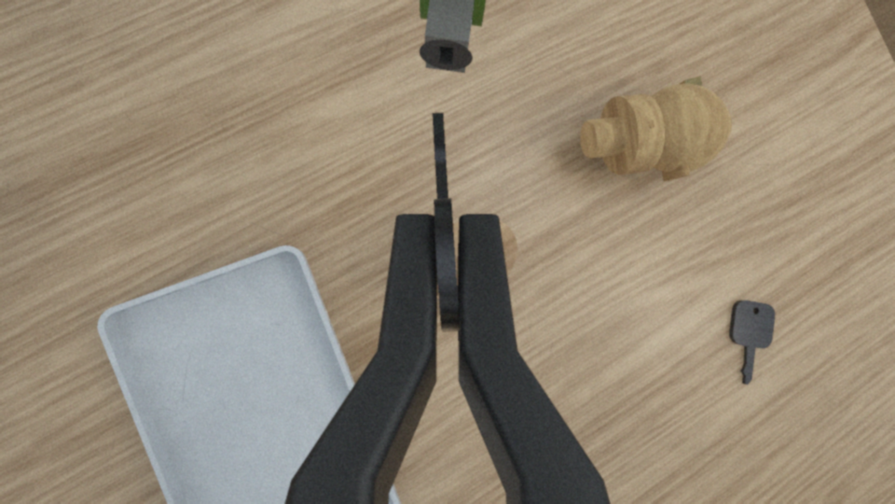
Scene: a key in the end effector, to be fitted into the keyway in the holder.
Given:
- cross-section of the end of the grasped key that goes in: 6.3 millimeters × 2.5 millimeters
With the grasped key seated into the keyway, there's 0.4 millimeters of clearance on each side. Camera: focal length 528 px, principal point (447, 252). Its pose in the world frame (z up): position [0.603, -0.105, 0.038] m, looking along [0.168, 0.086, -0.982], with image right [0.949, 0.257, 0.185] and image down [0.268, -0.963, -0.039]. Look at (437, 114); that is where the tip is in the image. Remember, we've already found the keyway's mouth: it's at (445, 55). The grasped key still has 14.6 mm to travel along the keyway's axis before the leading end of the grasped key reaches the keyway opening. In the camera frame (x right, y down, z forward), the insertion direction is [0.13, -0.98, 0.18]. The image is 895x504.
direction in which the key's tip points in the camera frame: [-0.06, -0.98, 0.18]
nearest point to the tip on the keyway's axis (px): (437, 115)
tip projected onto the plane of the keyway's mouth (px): (446, 54)
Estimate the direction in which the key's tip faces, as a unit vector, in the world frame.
[-0.29, 0.95, -0.15]
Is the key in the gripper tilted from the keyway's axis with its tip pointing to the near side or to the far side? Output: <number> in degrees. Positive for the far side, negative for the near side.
1.2
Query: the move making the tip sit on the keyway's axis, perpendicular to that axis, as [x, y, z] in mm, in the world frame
[0.0, -0.1, -0.5]
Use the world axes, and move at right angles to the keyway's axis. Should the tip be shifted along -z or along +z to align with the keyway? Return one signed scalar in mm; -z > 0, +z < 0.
1
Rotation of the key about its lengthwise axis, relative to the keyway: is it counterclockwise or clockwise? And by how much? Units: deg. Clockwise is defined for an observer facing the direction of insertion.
2.2° counterclockwise
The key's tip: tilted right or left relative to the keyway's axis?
left
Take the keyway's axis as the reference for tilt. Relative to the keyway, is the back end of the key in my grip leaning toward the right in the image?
Yes
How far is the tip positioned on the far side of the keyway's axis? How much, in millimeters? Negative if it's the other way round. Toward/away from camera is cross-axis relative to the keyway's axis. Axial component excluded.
-1
